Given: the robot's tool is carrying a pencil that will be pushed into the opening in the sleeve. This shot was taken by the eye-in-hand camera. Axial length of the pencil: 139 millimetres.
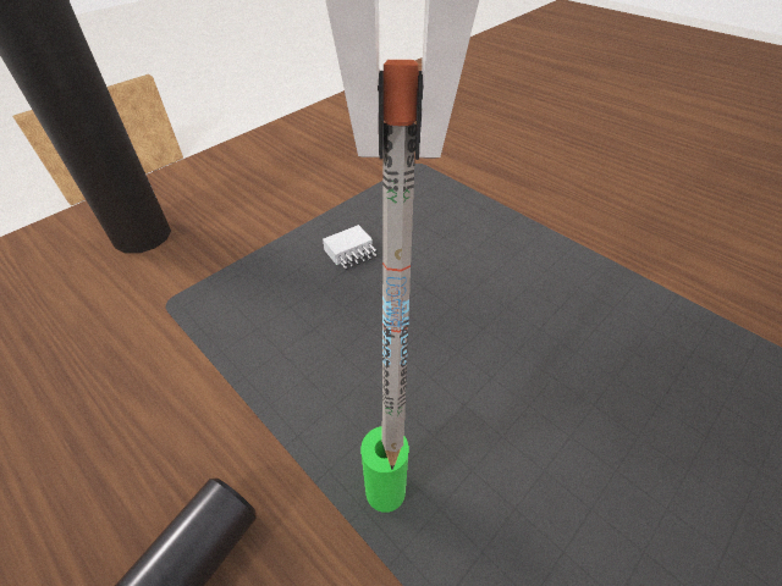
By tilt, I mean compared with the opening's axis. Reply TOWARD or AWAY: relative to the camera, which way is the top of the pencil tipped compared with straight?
AWAY
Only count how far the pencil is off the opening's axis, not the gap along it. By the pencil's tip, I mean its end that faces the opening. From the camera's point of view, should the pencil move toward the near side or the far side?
Toward the far side.
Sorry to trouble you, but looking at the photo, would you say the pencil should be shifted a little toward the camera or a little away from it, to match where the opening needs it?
away
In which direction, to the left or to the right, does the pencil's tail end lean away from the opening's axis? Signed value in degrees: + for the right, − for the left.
1
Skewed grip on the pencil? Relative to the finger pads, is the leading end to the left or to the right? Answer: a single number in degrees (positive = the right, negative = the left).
0
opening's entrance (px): (384,448)
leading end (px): (392,469)
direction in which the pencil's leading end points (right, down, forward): [-0.01, 0.87, 0.49]
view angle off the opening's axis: 23°
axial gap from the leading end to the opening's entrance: 10.2 mm
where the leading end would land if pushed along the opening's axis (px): (392,478)
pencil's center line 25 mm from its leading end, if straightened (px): (392,440)
